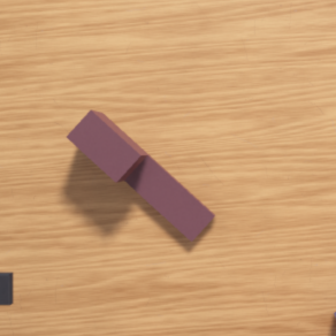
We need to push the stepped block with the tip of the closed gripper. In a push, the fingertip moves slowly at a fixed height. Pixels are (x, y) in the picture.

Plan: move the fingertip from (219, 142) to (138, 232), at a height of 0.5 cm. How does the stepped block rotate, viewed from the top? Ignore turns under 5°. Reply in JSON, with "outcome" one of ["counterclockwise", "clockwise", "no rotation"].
{"outcome": "clockwise"}
